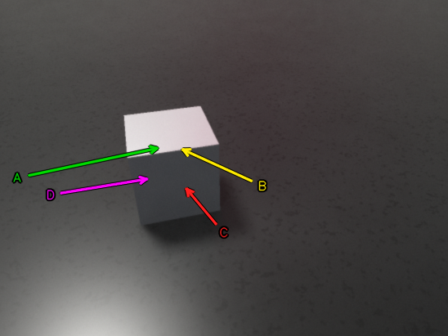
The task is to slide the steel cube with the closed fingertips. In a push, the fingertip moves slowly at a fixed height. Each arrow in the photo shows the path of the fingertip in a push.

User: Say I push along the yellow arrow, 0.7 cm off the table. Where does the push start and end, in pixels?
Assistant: From (251, 180) to (183, 149)

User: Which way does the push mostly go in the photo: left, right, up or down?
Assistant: left

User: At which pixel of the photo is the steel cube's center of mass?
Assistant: (172, 162)

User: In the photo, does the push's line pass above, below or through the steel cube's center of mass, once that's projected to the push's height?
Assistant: Above it

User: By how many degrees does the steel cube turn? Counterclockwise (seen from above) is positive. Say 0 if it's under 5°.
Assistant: 28
